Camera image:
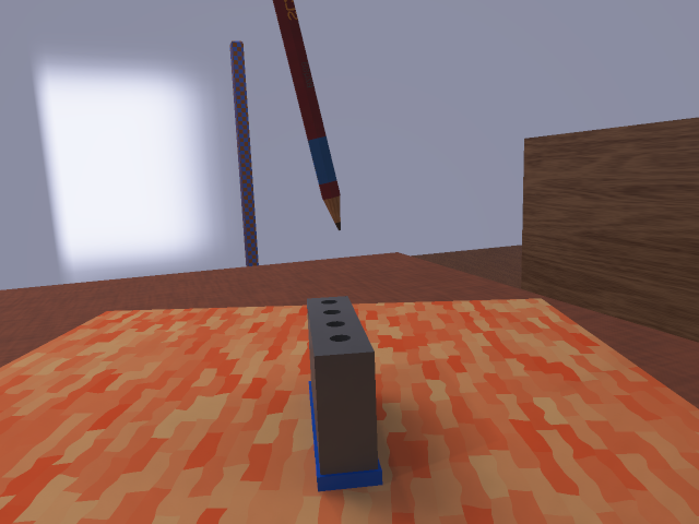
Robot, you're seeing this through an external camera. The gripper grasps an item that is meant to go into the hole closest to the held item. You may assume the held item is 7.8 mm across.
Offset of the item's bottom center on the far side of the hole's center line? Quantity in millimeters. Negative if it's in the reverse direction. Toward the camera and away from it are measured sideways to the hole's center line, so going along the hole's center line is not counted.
-3.2
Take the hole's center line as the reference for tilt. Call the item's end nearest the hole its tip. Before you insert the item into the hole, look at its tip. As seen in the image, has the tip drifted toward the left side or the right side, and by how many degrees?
The right side, 11 degrees
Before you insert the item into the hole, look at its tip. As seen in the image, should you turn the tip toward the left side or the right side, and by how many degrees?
The left side, 11 degrees
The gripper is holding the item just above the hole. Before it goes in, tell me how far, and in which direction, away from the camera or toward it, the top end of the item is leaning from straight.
3 degrees, toward the camera
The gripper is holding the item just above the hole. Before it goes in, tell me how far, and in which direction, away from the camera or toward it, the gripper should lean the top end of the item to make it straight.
3 degrees, away from the camera
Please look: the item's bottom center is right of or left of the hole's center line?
Right
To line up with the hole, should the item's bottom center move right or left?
Left
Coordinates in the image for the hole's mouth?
(340, 338)
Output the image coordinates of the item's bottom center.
(339, 230)
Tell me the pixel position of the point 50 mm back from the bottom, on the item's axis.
(306, 95)
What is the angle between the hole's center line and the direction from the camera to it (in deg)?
72°
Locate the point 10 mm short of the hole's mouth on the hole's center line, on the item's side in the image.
(339, 313)
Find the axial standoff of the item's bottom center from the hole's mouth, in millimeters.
43.6 mm
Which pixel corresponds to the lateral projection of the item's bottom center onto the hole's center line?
(335, 229)
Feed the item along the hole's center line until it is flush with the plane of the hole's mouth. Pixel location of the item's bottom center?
(344, 340)
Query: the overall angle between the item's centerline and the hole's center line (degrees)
12°
